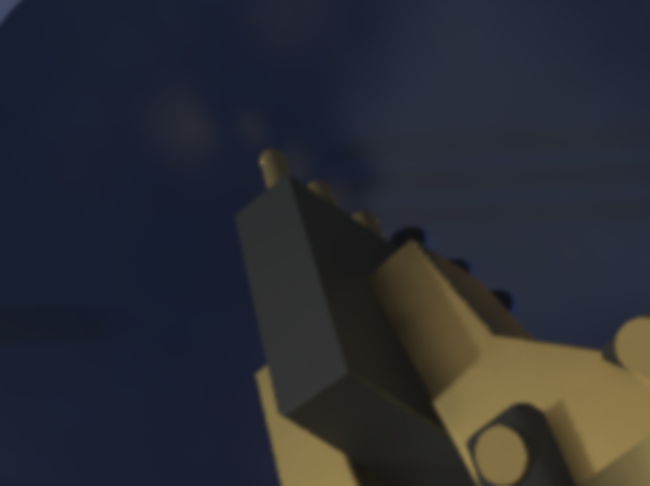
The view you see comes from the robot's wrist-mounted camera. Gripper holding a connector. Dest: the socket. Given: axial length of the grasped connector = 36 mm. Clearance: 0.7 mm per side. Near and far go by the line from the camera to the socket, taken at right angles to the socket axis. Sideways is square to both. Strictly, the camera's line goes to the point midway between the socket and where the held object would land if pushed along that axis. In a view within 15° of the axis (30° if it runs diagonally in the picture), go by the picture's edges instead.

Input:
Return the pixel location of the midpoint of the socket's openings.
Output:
(454, 275)

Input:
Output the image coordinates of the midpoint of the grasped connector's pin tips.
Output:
(318, 189)

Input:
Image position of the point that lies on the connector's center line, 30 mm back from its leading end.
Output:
(387, 395)

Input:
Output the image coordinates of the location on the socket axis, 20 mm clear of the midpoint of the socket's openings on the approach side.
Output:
(526, 395)

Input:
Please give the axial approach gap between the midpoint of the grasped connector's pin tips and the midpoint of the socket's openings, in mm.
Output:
1 mm

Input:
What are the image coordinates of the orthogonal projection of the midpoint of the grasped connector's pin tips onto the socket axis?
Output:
(456, 278)

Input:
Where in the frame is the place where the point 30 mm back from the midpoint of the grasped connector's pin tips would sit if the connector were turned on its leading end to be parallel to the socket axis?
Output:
(401, 369)

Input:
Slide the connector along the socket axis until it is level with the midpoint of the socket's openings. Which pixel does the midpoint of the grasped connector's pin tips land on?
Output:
(316, 186)

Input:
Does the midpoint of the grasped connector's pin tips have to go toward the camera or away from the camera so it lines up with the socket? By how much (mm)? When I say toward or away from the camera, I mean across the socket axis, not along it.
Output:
Away, 21 mm

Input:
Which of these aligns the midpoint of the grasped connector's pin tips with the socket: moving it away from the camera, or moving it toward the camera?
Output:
Away

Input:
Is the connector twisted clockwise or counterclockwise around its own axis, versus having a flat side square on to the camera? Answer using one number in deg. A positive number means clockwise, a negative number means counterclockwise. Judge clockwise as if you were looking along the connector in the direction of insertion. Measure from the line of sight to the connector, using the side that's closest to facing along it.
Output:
-32

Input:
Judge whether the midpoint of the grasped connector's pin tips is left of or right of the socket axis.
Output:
Left

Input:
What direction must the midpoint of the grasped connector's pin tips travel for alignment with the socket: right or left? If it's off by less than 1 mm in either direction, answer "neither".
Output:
Right

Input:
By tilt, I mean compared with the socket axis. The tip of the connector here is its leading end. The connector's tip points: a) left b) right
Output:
b

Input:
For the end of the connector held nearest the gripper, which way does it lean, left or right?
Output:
left

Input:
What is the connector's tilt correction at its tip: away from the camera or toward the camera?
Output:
The tip needs 5° away from the camera.
